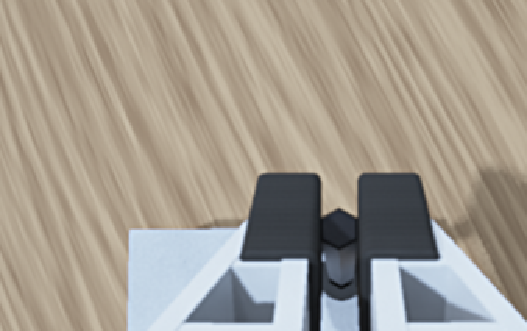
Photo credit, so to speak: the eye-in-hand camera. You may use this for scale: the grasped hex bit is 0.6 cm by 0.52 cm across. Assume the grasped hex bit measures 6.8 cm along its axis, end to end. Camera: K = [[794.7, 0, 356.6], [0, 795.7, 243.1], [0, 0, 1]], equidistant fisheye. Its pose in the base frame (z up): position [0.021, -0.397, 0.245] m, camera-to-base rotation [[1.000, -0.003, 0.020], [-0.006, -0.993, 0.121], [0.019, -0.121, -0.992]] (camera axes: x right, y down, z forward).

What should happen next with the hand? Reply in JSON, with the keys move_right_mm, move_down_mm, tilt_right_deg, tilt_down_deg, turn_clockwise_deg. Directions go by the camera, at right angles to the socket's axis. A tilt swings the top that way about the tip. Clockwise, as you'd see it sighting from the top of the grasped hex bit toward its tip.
{"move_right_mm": 0.0, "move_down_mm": 0.0, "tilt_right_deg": 0, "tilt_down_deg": 0, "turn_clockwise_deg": 0}
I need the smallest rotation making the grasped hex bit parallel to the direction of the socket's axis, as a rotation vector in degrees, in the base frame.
[0, 0, 0]
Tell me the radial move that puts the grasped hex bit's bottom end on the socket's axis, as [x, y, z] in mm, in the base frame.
[0.0, 0.0, 0.0]
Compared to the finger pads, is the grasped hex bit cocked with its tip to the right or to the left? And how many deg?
Right, 0.4°
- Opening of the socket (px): (341, 276)
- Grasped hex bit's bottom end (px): (341, 271)
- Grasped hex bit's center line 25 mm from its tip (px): (340, 260)
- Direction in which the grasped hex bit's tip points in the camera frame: [-0.01, 0.12, 0.99]
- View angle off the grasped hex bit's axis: 4.9°
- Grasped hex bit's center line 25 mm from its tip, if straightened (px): (341, 260)
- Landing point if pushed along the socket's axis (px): (341, 276)
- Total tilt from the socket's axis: 0.3°
